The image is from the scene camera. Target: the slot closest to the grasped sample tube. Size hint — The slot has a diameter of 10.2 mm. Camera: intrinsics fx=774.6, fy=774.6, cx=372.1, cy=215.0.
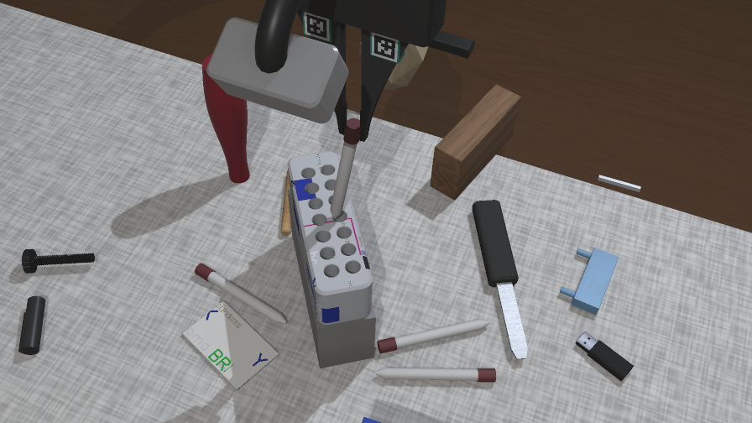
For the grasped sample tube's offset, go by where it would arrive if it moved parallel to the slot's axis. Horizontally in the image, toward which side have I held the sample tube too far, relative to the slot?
The left.

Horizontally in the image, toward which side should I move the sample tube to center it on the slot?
The right.

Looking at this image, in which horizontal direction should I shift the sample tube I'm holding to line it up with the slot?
To the right.

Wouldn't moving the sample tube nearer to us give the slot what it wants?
No

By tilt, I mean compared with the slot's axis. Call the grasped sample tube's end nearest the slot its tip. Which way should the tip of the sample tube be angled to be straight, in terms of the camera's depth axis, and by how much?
Away from the camera, 3°

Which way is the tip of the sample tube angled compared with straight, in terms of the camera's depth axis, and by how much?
Toward the camera, 3°

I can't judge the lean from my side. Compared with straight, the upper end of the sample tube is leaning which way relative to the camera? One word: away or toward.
away

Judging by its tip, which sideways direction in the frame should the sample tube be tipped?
Right

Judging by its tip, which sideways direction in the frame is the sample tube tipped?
Left
